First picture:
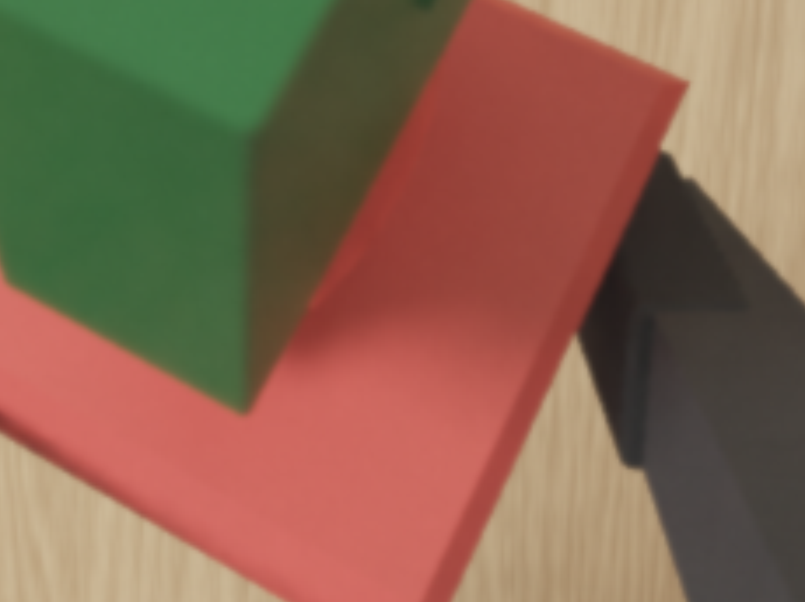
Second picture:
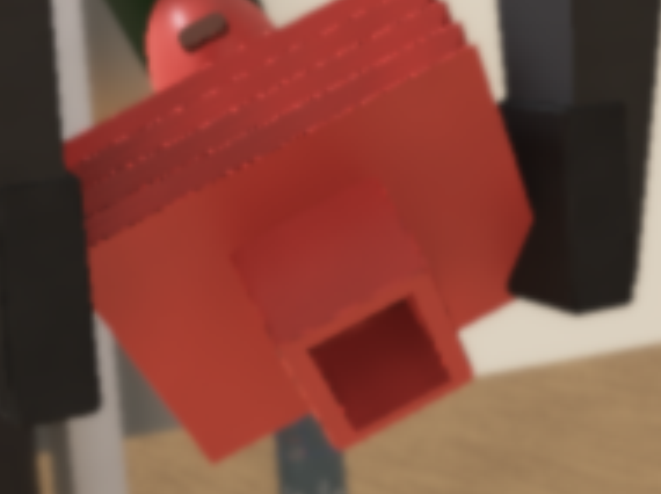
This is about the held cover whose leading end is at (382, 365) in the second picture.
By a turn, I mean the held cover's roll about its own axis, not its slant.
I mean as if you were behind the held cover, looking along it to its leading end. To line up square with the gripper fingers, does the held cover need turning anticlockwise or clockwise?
anticlockwise
